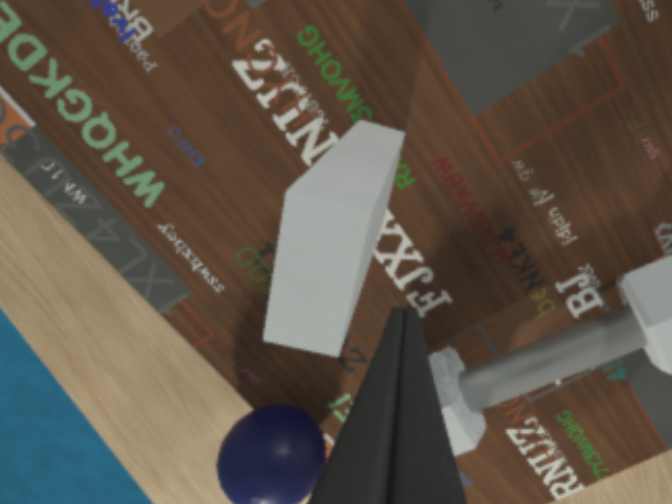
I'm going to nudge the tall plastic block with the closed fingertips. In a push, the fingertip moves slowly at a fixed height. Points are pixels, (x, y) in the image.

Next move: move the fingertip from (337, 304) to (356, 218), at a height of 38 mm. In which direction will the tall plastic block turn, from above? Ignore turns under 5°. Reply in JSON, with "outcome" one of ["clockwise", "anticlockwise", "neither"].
{"outcome": "neither"}

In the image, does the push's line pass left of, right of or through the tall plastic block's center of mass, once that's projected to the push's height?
Through it

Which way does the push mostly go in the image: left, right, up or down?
up
